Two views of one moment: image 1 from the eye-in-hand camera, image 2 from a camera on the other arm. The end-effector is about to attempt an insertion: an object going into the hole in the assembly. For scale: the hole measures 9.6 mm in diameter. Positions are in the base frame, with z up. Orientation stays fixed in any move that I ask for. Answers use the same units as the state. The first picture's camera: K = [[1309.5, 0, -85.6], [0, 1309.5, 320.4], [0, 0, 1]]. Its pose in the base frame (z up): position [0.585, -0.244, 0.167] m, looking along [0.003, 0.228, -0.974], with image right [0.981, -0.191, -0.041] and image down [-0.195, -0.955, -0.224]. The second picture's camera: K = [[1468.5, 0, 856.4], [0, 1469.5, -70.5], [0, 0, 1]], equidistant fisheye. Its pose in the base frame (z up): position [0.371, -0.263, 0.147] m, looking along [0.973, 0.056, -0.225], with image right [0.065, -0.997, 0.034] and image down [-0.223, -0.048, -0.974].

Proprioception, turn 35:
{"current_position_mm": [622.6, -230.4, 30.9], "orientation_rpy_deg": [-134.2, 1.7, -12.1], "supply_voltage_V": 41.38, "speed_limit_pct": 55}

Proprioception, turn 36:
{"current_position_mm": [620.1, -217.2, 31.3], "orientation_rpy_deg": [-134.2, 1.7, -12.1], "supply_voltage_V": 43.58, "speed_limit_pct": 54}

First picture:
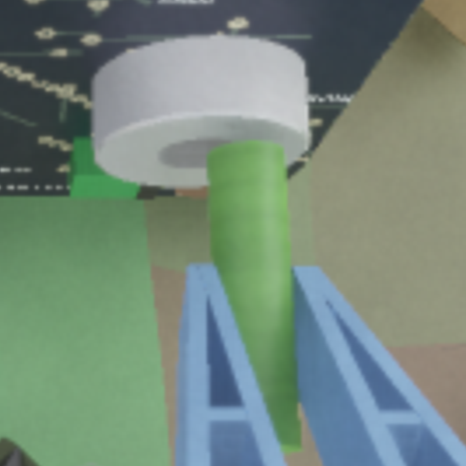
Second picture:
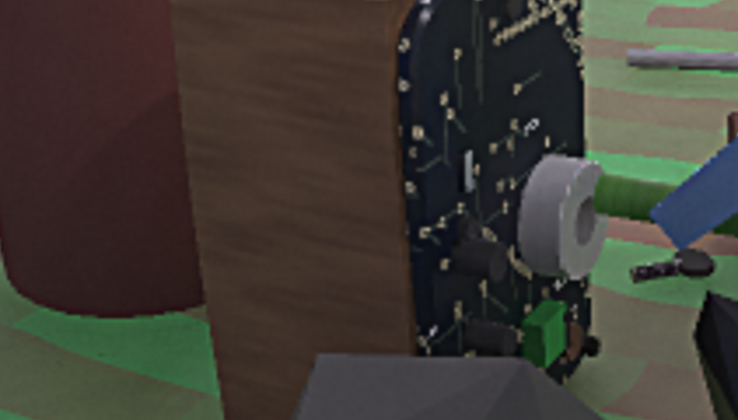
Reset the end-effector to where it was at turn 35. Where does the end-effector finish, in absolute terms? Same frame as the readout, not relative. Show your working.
Now at [620.1, -217.2, 31.3]
Move by [2.5, -13.2, -0.4]
x: 620.1 + 2.5 = 622.6
y: -217.2 - 13.2 = -230.4
z: 31.3 - 0.4 = 30.9
Answer: [622.6, -230.4, 30.9]

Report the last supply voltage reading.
43.58 V

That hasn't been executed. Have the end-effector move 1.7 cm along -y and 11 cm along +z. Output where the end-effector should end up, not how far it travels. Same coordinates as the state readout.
[620.1, -234.2, 141.3]

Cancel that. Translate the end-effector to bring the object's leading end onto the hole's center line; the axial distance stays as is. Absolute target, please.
[616.3, -216.4, 26.9]
